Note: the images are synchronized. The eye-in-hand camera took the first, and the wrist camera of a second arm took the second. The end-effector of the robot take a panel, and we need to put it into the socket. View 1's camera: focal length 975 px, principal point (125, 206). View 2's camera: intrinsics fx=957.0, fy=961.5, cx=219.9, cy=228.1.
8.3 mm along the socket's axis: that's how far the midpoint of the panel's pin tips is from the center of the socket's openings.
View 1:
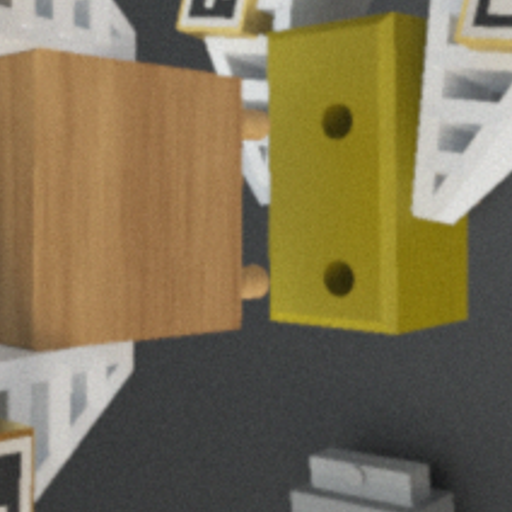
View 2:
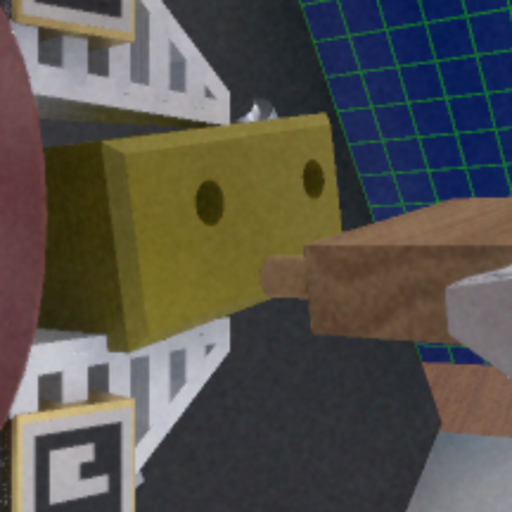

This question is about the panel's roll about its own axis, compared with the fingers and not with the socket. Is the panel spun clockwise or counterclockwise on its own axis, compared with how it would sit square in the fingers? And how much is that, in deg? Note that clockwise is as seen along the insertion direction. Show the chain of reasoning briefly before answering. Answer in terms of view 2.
Across its leading end, its midline runs from (322, 239) to (325, 275)
Square in the fingers, that would run from (322, 239) to (325, 275)
So it's rolled about 0°
=> 0°
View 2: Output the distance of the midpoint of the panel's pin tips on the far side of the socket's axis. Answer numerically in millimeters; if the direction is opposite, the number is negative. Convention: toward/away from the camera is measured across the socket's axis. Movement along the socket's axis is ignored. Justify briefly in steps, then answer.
View 2: leading end at (323, 257), socket at (265, 190)
View 1: leading end at (259, 203), socket at (337, 200)
Let g be the gap along the axis, d the offset away from view 2's camera, and s the offset downward in view 2
s ≈ 9.8 mm
In view 2 it looks 7.5 mm out along the axis: 0.82 g + 0.57 d - 0.02 s = 7.5
In view 1 it looks 0.1 mm across the axis (down is positive): 0.99 d - 0.17 s = 0.1
Solving: g = 8.1 mm, d = 1.8 mm
=> 1.8
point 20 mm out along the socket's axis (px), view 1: (262, 203)
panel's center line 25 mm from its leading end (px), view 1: (153, 201)
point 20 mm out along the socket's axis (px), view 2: (390, 182)
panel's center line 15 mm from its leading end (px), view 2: (420, 259)
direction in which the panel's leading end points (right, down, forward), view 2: [-0.77, 0.01, 0.64]
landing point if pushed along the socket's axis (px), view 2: (275, 258)
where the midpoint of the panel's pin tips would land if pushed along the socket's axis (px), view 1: (289, 202)
